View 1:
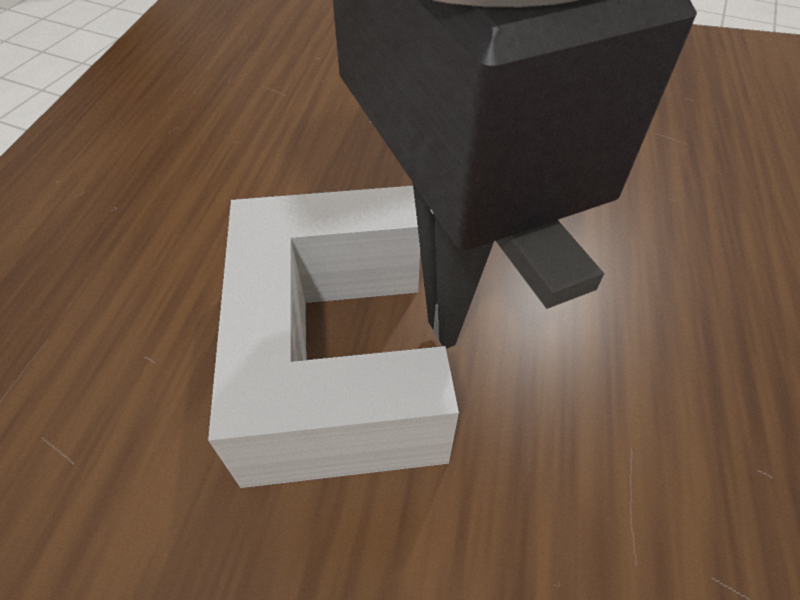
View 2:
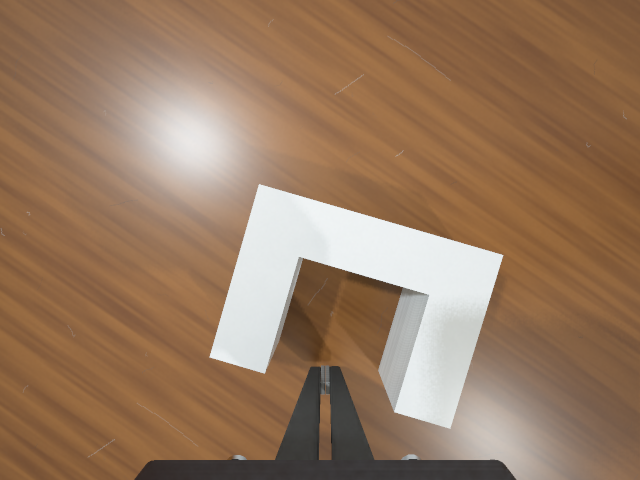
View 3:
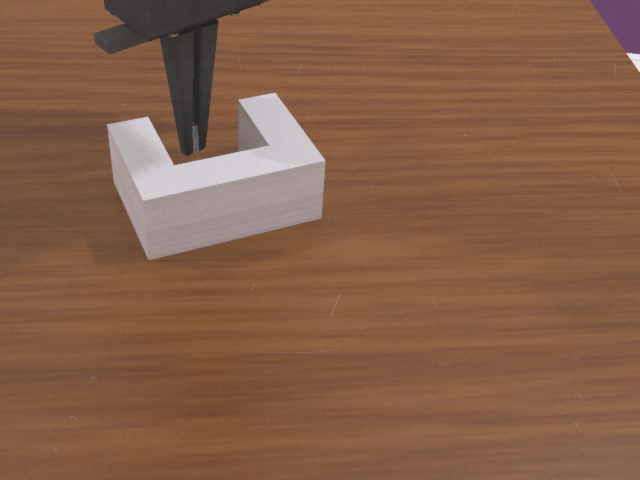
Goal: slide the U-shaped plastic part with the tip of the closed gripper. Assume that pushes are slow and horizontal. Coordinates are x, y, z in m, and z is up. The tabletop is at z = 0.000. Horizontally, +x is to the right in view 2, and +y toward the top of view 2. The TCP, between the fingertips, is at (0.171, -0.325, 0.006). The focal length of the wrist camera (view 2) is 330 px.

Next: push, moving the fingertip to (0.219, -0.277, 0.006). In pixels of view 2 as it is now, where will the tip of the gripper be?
(439, 260)

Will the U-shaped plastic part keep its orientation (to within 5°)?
No.

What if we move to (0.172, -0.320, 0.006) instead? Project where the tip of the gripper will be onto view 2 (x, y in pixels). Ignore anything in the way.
(329, 359)
